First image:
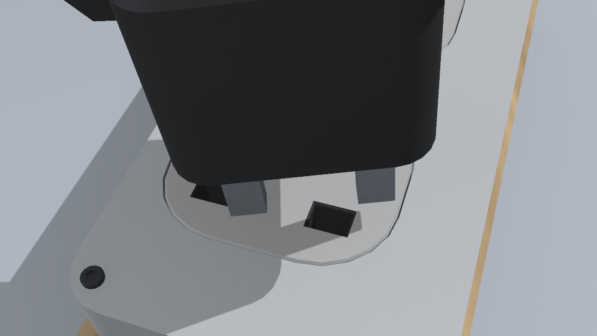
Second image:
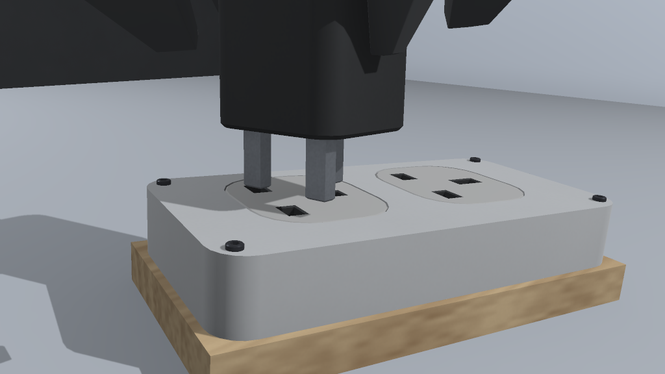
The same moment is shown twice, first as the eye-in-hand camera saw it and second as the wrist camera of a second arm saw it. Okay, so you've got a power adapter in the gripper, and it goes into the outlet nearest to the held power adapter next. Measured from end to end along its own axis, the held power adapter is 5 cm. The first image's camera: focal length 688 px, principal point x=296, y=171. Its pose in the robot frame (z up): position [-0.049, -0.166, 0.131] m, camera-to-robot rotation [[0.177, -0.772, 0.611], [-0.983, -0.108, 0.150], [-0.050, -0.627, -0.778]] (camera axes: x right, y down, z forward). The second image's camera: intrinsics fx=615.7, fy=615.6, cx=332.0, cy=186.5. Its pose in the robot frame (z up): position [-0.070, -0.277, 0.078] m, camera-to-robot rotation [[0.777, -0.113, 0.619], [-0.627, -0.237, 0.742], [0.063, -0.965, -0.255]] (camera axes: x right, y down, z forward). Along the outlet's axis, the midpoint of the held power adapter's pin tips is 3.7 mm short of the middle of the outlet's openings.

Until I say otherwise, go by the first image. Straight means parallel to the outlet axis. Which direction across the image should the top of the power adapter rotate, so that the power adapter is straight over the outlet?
Right
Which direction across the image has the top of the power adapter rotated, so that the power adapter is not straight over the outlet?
Left
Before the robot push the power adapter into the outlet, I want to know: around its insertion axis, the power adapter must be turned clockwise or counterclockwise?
Clockwise
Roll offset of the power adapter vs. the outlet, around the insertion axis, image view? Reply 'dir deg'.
ccw 21.4
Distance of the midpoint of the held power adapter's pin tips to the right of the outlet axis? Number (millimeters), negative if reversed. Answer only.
4
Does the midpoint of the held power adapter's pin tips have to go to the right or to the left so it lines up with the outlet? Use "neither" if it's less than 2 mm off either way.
Left
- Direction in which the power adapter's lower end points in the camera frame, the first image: [0.11, 0.63, 0.77]
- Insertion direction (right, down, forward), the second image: [-0.06, 0.96, 0.26]
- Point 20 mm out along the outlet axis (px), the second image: x=308, y=125
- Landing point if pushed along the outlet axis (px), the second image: x=310, y=200
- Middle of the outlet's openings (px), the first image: x=289, y=165
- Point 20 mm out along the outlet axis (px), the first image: x=282, y=88
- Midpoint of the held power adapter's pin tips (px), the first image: x=309, y=159
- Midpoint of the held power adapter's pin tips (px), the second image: x=311, y=187
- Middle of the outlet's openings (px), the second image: x=305, y=196
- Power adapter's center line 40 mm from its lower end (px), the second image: x=313, y=35
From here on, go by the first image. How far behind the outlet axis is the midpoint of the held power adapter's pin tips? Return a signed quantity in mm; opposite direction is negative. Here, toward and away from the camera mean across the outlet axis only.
-2
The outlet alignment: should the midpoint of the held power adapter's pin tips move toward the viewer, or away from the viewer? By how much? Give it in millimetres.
Away, 2 mm
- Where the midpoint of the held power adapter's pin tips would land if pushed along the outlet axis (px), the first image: x=310, y=172
